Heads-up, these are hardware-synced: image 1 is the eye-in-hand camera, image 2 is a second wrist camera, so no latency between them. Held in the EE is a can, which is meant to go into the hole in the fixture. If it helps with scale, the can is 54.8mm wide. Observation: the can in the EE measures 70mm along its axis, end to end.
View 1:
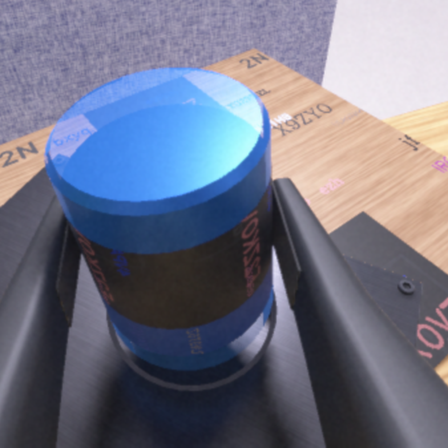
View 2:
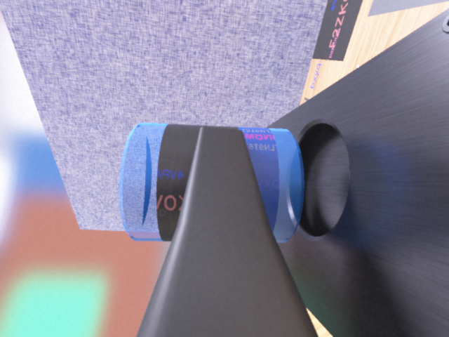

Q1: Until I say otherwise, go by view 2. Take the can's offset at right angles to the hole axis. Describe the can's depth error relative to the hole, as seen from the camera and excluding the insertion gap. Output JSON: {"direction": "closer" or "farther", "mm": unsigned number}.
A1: {"direction": "closer", "mm": 2.2}

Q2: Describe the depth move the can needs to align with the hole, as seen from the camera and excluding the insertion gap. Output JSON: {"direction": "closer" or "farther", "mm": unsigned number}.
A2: {"direction": "farther", "mm": 2.2}

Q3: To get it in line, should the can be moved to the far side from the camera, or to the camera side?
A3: To the far side from the camera, 2.2 mm.

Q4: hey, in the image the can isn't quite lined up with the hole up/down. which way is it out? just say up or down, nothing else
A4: down

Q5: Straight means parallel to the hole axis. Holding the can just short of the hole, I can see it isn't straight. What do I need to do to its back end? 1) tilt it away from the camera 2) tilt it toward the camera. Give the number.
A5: 2

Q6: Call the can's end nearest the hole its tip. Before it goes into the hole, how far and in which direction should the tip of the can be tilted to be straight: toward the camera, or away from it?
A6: 5° away from the camera

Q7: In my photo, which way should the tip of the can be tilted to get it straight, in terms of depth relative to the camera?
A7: Away from the camera

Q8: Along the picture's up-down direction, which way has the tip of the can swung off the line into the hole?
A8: Upward

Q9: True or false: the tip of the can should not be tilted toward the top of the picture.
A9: True
